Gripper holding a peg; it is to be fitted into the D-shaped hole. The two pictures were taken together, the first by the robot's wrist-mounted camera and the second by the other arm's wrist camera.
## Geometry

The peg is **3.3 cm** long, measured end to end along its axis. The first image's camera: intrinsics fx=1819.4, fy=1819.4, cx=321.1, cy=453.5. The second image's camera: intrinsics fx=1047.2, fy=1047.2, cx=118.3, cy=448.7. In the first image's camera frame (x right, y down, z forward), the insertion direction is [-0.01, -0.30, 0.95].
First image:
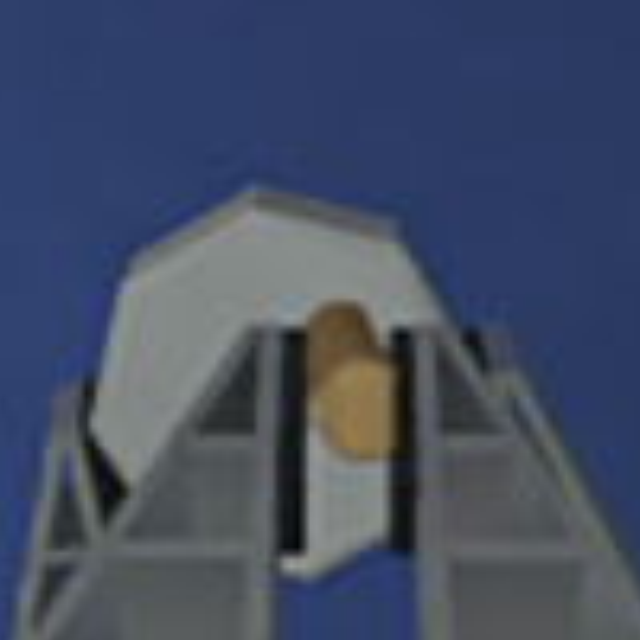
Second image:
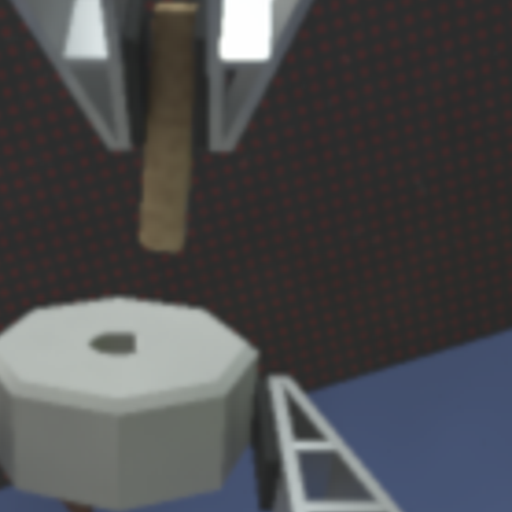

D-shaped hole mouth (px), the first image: (281, 403)
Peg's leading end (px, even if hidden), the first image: (340, 341)
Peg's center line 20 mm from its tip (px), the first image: (354, 381)
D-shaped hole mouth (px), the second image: (118, 342)
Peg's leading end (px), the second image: (167, 245)
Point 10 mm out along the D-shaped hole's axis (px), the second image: (118, 278)
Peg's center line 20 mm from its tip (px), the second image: (177, 105)
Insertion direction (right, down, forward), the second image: [0.00, 0.88, 0.48]
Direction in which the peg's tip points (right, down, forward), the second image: [-0.05, 0.91, 0.42]
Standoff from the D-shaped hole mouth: 12.1 mm
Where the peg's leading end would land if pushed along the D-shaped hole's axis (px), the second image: (165, 321)
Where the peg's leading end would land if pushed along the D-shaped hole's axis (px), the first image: (338, 313)
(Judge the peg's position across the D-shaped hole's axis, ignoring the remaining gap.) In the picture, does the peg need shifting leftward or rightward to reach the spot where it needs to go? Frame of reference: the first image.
It needs shifting leftward.
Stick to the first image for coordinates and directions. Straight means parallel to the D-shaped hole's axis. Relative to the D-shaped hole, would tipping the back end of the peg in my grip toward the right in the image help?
No
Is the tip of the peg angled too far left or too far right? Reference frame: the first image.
Too far left
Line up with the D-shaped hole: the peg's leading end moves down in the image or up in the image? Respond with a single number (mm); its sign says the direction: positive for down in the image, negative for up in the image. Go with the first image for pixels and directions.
9.6
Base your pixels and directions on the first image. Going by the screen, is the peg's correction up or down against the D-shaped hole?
The correction is down on the screen.
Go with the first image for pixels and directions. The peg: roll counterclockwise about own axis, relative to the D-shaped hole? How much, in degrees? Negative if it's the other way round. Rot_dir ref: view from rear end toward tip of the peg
-7.8
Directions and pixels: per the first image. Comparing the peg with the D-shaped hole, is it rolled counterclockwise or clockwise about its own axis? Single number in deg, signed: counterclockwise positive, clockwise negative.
-7.8
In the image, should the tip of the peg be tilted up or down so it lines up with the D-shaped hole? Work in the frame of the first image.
up
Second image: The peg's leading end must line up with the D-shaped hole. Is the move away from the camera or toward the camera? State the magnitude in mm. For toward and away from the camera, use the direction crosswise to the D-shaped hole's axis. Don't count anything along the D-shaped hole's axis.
8.9 mm toward
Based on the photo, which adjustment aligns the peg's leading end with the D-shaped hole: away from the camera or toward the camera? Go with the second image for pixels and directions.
Toward
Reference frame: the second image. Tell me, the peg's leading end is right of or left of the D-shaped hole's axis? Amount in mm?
7.0 mm right
